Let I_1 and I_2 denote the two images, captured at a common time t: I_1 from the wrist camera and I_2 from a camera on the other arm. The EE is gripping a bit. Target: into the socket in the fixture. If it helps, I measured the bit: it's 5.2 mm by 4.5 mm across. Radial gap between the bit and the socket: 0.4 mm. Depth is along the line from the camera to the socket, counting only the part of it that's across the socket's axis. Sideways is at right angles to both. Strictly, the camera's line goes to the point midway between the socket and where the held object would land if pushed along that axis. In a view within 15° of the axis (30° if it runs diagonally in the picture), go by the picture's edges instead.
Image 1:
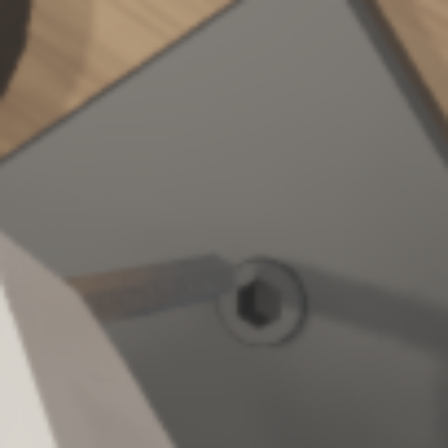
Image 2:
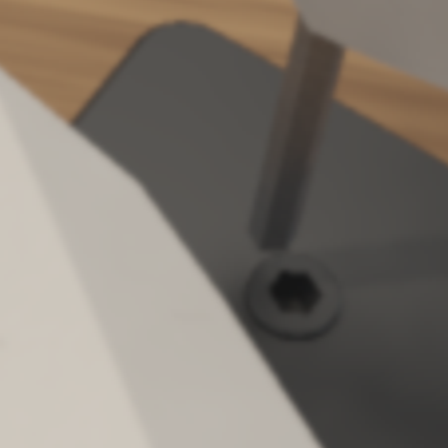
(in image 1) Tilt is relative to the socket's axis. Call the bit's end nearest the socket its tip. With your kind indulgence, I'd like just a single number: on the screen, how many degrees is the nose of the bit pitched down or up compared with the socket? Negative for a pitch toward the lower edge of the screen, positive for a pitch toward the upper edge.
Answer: -3°
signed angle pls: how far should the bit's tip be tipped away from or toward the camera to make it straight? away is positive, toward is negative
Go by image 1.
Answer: +2°
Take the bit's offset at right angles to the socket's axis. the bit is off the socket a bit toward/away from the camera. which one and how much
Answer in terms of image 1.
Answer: away, 1 mm
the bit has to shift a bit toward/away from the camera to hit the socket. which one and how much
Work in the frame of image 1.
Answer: toward, 1 mm
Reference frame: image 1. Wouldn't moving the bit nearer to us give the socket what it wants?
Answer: Yes
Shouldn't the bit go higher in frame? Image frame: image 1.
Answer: No
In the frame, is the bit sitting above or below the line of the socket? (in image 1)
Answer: Above
